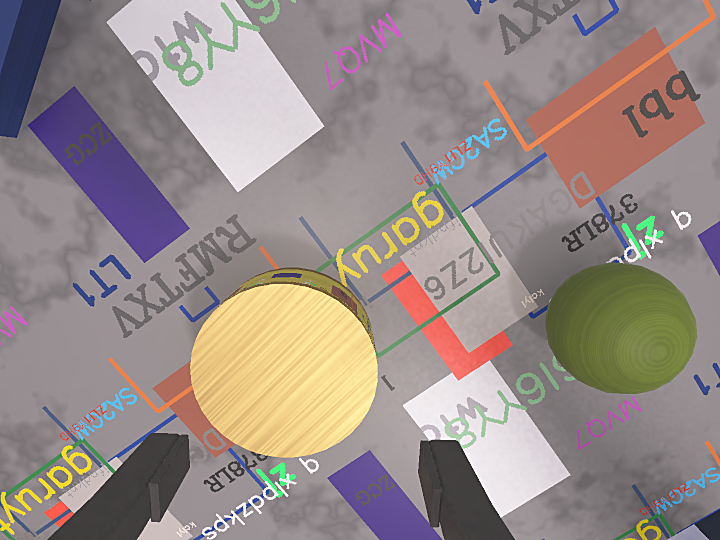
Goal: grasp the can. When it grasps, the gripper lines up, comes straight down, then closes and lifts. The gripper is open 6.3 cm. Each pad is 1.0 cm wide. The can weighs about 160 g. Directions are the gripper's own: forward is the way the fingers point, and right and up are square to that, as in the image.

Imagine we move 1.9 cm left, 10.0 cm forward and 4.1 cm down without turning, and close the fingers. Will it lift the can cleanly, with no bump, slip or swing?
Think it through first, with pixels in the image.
Open fingertips: (226, 402) and (348, 405)
Their height above the table: 1.4 cm
Way in: a finger hits the can at (209, 415).
Answer: No

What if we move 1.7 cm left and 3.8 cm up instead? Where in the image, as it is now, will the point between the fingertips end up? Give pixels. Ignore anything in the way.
(239, 321)

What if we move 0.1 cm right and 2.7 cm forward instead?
(316, 403)

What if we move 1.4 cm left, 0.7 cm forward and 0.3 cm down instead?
(258, 446)

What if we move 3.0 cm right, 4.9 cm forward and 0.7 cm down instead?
(394, 392)
